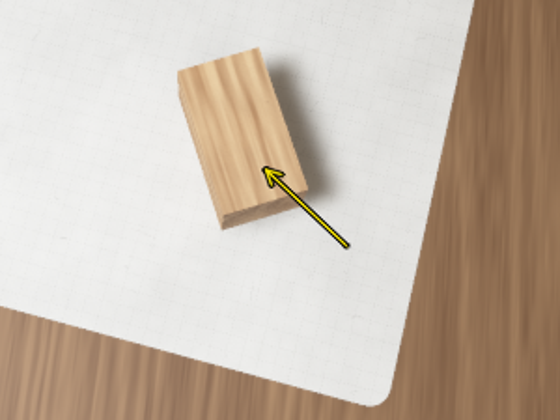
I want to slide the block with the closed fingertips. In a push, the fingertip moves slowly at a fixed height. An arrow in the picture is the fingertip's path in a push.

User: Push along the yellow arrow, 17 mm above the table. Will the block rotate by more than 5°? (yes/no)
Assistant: no
